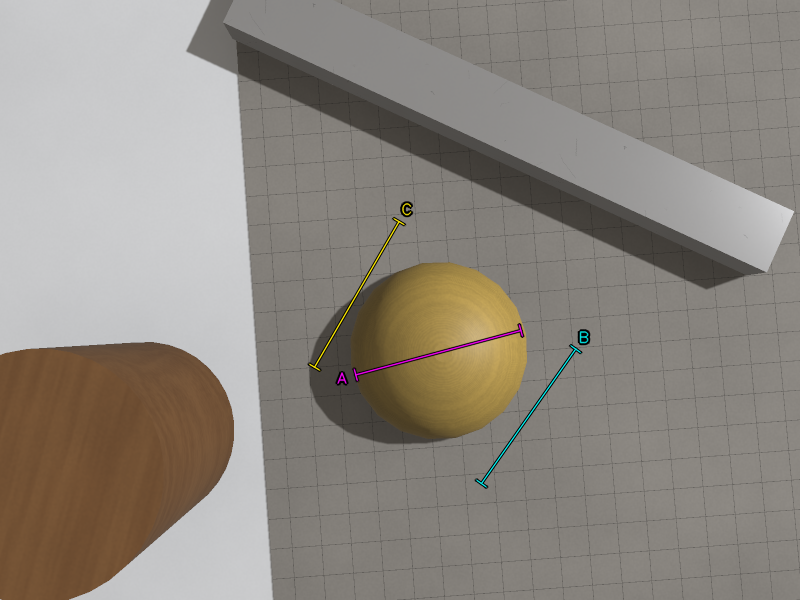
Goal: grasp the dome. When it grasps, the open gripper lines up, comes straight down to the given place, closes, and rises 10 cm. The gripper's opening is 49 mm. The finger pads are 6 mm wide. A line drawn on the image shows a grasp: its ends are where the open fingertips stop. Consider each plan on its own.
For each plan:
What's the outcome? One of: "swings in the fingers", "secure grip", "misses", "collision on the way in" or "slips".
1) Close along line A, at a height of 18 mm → slips
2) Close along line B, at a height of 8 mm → misses
